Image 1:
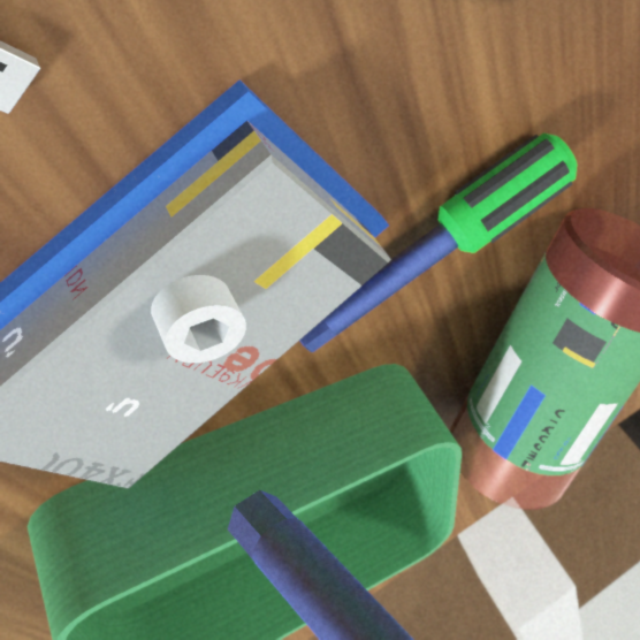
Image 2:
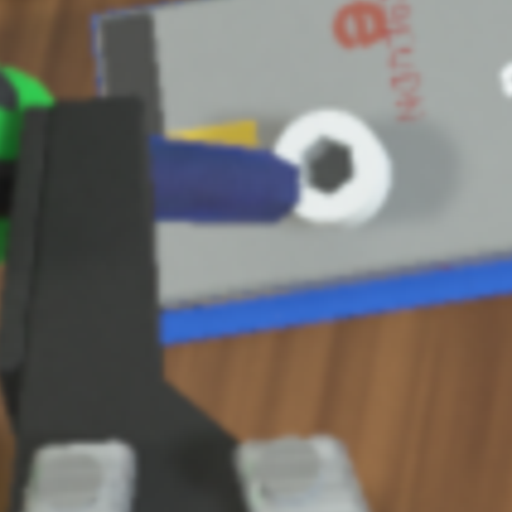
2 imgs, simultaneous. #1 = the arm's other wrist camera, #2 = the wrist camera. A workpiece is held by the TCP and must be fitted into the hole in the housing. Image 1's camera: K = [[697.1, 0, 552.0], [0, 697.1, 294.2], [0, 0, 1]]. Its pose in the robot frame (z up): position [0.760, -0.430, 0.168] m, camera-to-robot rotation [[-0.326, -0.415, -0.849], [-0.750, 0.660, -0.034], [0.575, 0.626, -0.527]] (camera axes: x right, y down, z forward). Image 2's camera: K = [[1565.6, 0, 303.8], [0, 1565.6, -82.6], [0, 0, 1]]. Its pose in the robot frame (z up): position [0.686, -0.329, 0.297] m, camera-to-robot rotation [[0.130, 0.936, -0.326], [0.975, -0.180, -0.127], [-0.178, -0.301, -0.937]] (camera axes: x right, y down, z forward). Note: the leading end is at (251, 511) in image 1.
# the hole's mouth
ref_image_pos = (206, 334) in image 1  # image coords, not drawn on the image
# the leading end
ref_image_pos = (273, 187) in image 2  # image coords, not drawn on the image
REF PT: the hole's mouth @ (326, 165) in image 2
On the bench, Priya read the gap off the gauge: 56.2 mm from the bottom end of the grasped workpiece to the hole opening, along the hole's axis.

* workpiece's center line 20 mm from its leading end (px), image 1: (310, 576)
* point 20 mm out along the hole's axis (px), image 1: (234, 392)
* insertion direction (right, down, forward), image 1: [-0.58, -0.63, 0.53]
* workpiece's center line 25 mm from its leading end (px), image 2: (179, 180)
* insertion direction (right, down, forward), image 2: [0.18, 0.30, 0.94]
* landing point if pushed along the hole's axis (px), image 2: (339, 235)
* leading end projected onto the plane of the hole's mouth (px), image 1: (166, 317)

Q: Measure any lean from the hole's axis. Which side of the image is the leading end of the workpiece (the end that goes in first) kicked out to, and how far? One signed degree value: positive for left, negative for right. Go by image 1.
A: 12.3°

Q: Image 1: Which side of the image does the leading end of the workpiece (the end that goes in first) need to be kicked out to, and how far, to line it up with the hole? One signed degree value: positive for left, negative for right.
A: -12.3°

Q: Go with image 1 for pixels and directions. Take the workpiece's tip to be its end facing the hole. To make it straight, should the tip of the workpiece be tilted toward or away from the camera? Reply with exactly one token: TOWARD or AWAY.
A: TOWARD

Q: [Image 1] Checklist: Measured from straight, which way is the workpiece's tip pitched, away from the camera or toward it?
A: The tip is pitched 10.8° away from the camera.

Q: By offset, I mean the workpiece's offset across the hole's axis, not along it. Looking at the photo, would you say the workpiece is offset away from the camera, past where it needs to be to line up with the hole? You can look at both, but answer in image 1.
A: No

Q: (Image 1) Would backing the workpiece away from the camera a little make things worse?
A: No

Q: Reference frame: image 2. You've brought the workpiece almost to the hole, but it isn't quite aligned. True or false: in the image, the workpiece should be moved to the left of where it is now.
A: True

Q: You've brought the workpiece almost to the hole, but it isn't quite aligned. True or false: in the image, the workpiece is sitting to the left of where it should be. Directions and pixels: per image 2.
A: False
